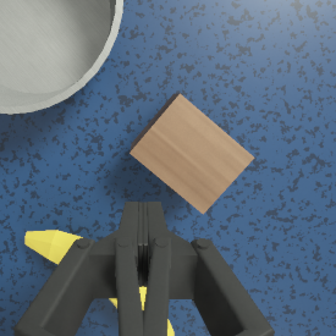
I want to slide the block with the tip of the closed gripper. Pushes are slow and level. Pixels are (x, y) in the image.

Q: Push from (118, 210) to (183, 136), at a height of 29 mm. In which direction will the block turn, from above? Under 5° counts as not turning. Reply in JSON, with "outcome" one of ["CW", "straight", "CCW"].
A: {"outcome": "CW"}
